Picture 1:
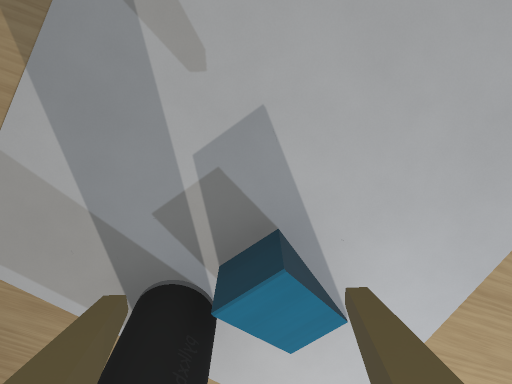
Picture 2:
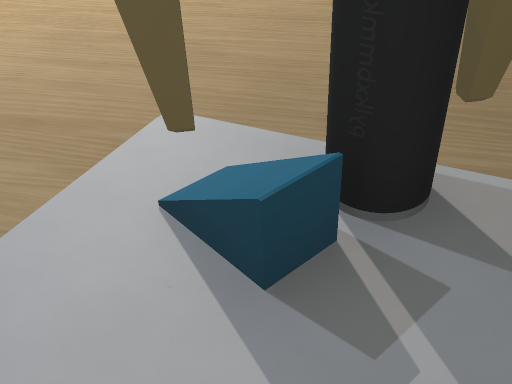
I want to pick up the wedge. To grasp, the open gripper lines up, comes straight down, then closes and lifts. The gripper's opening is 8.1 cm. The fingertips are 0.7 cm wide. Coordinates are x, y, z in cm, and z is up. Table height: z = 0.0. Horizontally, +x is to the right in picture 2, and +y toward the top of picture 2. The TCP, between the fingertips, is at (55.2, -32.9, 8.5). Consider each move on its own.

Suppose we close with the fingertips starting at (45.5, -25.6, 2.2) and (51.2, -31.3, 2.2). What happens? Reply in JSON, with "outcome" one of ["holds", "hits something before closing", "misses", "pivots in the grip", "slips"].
{"outcome": "misses"}

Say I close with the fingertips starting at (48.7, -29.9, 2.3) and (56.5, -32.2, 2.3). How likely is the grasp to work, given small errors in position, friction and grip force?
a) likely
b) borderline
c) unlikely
c
